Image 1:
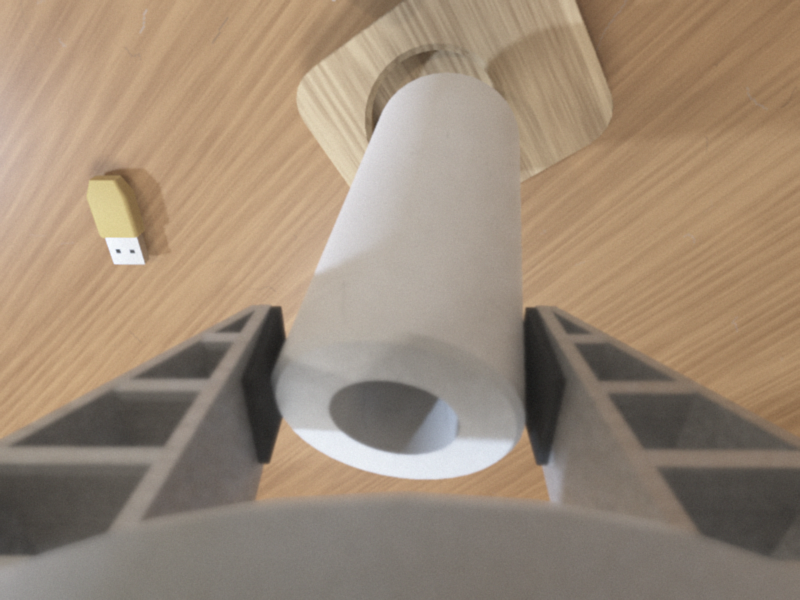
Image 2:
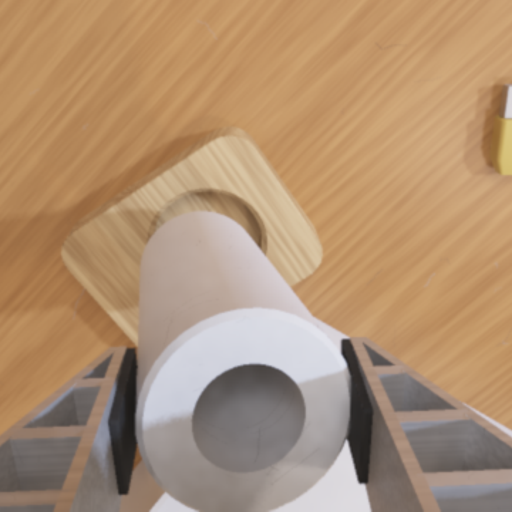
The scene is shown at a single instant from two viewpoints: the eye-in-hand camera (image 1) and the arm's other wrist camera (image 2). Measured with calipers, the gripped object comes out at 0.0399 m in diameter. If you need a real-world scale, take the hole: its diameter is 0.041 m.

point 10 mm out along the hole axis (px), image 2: (206, 257)
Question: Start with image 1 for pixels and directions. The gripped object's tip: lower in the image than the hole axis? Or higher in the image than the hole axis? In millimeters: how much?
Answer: 1 mm lower
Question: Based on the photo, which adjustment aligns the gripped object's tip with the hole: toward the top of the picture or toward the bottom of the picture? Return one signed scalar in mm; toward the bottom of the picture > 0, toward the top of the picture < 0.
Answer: -1
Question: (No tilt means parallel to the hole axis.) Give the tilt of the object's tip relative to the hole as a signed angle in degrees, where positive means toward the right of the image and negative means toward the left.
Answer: +9°
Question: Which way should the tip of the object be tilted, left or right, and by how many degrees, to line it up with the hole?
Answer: Left, 9 degrees
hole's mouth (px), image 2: (207, 244)
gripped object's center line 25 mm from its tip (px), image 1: (437, 194)
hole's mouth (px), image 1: (436, 123)
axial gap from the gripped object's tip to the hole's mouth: 21 mm
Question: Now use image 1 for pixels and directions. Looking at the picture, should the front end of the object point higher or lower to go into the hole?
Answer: lower
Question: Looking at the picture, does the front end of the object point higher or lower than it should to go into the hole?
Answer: higher
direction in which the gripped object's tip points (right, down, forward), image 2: [-0.17, -0.12, 0.98]
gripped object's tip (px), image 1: (446, 145)
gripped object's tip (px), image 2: (200, 269)
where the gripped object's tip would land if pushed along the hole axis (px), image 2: (202, 241)
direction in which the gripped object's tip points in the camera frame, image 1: [0.16, -0.69, 0.70]
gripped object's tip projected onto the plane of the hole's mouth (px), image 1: (441, 127)
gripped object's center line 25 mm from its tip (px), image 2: (208, 294)
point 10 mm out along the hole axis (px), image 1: (437, 131)
